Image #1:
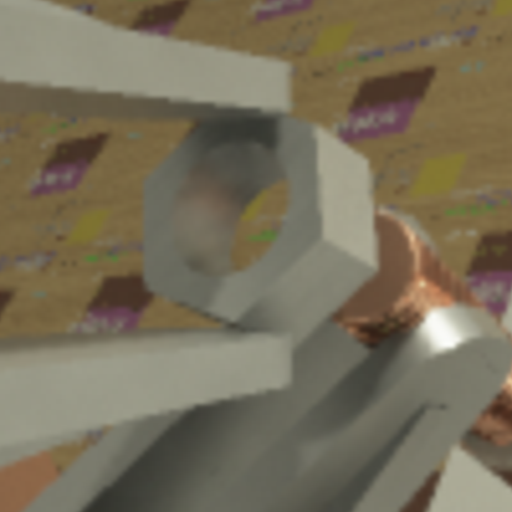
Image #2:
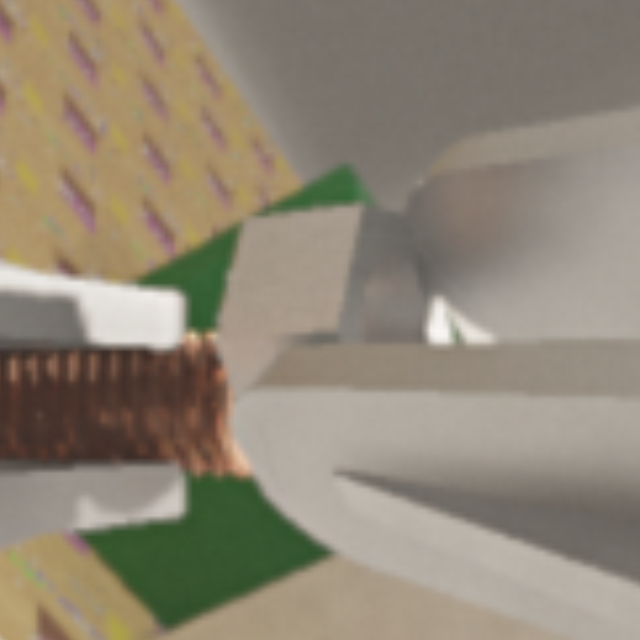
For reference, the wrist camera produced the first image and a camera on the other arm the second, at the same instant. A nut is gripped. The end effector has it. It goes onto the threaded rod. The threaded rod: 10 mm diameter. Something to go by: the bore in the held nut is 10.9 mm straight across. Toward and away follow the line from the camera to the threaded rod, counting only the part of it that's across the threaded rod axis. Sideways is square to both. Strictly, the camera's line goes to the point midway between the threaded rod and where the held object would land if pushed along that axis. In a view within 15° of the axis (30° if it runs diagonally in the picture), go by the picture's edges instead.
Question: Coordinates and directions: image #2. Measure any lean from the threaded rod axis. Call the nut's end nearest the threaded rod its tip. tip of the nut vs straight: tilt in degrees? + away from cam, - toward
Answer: +7°
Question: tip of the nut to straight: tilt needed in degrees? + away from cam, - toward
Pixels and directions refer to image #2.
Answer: -7°
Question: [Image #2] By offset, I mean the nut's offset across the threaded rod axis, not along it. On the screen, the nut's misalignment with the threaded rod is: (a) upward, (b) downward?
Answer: (a) upward
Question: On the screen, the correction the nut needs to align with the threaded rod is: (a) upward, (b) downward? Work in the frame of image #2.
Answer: (b) downward
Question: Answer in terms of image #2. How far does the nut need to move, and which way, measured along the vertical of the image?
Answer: 4 mm toward the bottom
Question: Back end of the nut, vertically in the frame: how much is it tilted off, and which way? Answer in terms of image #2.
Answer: 3°, up
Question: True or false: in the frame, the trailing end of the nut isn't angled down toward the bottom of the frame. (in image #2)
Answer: True
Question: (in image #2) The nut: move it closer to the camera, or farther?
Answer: Farther
